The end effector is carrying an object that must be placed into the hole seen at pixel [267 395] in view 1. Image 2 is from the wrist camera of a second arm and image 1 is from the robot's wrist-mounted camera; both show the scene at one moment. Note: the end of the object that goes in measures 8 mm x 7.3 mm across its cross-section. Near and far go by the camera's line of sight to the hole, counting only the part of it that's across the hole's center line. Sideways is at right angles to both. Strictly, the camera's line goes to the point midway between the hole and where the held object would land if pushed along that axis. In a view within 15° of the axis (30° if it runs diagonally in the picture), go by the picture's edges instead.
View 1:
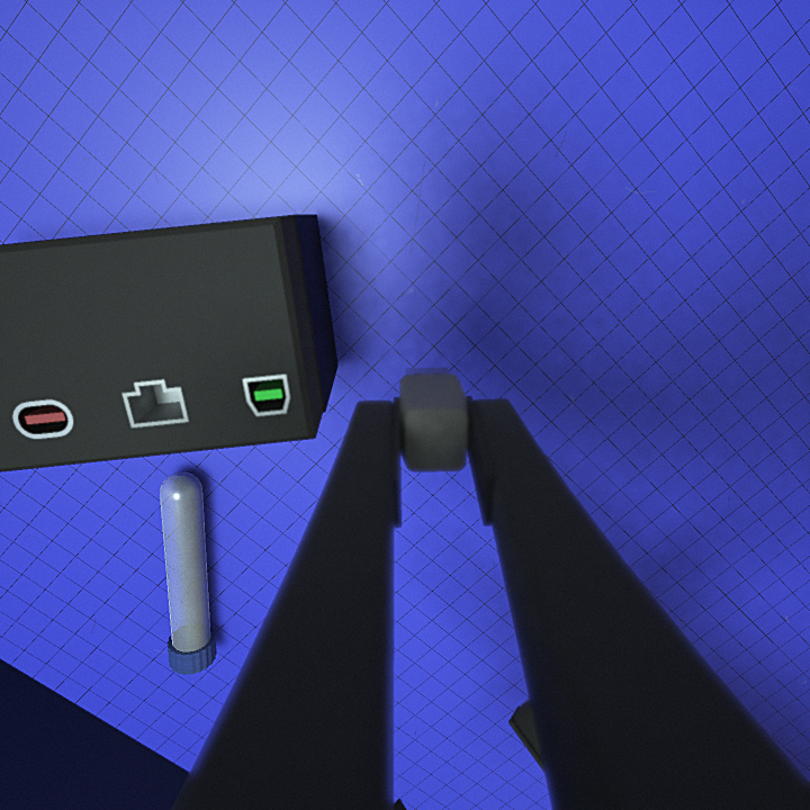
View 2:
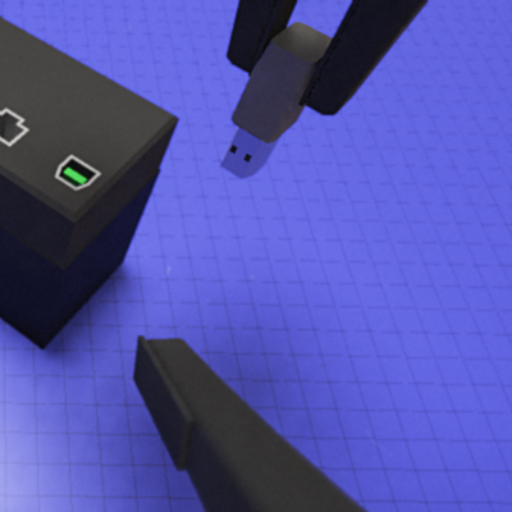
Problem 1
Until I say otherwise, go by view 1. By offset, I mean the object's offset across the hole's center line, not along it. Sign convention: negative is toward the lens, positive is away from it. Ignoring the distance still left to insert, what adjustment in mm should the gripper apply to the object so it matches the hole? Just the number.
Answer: 17.8

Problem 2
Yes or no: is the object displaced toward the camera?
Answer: Yes

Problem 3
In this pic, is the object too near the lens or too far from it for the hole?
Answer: Too near

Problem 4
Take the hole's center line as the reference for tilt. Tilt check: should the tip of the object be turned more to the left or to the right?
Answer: left

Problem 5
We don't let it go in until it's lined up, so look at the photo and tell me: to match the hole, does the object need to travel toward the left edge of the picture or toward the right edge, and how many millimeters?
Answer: Toward the left edge, 32.3 mm

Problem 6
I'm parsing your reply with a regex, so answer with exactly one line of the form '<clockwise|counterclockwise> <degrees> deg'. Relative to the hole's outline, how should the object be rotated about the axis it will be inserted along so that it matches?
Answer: counterclockwise 5 deg

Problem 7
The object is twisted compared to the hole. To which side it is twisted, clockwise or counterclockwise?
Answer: Clockwise

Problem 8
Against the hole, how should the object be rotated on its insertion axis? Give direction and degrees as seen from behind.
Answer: Anticlockwise 5°
